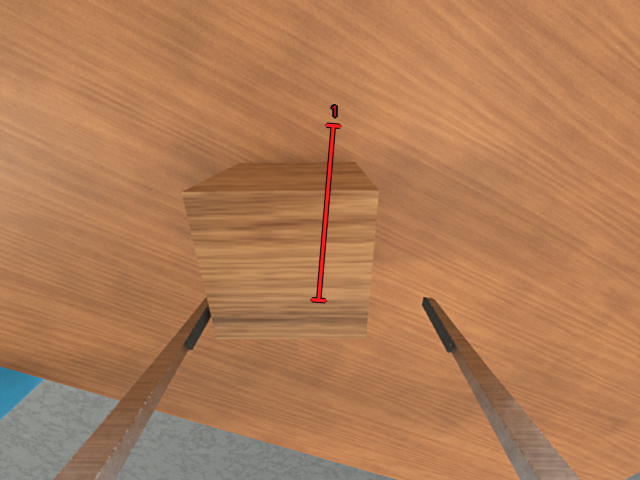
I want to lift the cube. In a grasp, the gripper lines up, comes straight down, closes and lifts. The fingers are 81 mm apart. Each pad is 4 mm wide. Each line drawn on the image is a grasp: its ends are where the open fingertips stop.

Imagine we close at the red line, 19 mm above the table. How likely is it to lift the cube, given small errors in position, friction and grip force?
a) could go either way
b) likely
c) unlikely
b

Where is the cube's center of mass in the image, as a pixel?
[294, 239]
